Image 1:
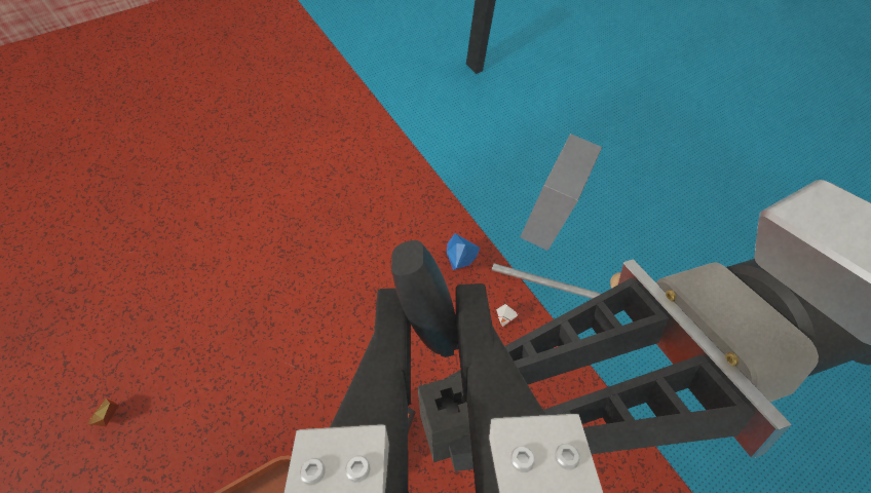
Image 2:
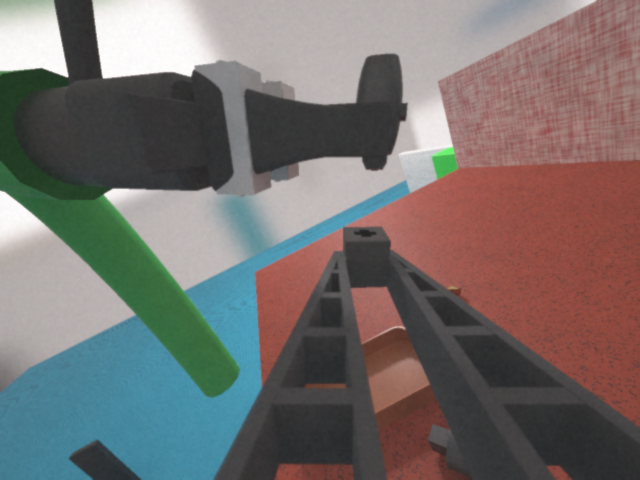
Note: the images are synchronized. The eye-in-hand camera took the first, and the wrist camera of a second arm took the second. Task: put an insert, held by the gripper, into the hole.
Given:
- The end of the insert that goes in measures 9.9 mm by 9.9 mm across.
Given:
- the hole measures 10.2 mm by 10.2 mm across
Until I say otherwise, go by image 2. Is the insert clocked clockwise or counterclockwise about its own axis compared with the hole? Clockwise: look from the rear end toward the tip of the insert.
clockwise
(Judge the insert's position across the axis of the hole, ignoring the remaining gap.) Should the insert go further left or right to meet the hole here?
left
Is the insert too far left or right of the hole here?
right
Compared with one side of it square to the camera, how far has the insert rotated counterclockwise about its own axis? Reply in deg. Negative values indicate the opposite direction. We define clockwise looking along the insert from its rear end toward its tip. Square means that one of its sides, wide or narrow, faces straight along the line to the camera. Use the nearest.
-4.0
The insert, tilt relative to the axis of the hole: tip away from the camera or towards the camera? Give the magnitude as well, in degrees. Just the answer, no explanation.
towards, 14.9°
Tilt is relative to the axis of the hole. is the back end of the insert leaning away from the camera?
yes
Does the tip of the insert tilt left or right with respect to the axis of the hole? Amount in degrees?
left, 1.3°
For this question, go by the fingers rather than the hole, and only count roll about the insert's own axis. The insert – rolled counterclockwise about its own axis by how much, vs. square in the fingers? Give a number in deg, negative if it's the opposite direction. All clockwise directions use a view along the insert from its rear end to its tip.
0.0
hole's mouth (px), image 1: (449, 401)
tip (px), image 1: (449, 347)
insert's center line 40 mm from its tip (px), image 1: (409, 260)
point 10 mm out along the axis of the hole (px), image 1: (449, 385)
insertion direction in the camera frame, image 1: [0.03, 0.76, 0.65]
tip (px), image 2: (374, 169)
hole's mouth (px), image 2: (365, 233)
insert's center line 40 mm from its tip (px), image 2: (381, 64)
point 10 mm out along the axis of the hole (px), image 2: (366, 211)
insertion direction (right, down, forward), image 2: [0.03, 0.92, 0.39]
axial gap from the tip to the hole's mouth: 28.1 mm
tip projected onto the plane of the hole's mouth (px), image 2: (370, 233)
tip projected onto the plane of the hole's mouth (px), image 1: (449, 394)
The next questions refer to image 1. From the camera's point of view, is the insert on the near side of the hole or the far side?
The far side.
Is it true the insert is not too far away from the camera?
No
